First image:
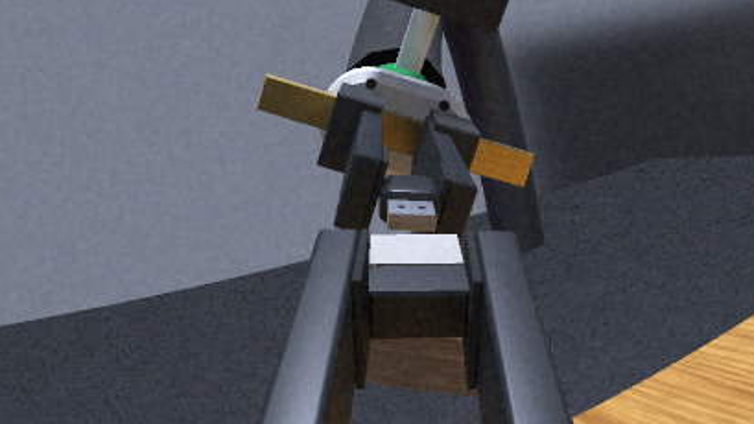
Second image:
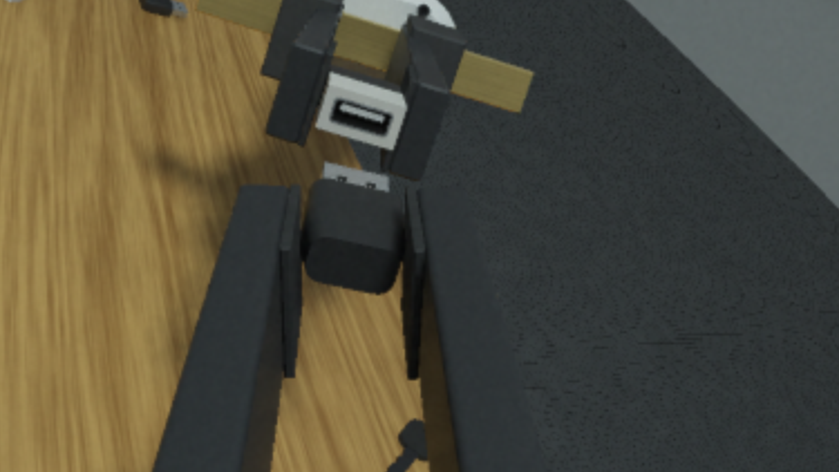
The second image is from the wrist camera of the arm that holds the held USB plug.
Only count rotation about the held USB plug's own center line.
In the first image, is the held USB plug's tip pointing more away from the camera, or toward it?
toward
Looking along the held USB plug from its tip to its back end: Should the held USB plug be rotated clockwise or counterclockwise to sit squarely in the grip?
clockwise
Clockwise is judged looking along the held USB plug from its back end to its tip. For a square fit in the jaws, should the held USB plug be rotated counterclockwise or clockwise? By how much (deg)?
counterclockwise, 14 degrees
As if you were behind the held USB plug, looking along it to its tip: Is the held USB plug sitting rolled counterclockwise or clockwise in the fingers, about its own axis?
clockwise
